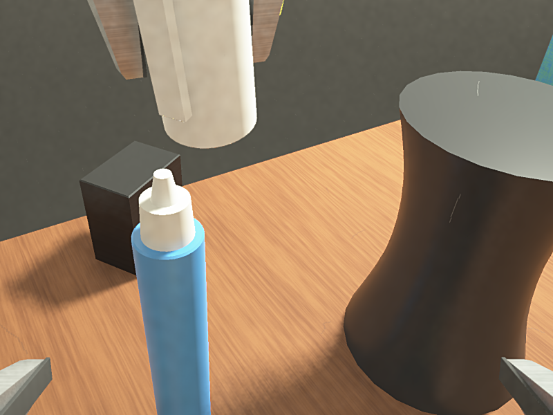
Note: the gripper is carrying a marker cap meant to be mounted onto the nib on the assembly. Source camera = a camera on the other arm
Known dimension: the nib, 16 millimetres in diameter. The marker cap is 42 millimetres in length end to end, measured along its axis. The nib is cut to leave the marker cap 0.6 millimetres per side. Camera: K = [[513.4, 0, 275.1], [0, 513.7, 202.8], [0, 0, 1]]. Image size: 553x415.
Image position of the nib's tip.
(162, 173)
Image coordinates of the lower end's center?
(210, 120)
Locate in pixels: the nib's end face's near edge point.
(162, 178)
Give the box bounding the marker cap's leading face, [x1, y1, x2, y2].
[164, 94, 256, 149]
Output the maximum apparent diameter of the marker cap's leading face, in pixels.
92 px
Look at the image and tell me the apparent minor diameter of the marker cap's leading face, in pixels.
54 px
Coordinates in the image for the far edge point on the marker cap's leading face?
(206, 95)
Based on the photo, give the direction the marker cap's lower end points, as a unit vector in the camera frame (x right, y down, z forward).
[0.03, 0.71, 0.71]
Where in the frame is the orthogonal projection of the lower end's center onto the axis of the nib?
(155, 95)
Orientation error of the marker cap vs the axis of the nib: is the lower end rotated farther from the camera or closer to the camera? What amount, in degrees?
Farther, 7°
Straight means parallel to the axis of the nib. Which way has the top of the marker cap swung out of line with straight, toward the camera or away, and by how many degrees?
Toward the camera, 7°
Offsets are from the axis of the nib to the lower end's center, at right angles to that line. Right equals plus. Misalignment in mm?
13 mm
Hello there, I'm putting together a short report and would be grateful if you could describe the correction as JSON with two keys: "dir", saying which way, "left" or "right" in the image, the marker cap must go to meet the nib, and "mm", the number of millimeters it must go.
{"dir": "left", "mm": 13}
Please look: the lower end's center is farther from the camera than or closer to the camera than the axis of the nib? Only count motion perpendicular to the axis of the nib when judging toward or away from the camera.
Closer
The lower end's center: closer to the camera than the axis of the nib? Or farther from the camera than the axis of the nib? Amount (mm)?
Closer, 14 mm
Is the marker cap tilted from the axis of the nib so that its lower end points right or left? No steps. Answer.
Right
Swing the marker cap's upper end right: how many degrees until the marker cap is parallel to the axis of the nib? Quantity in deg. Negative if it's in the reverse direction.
6
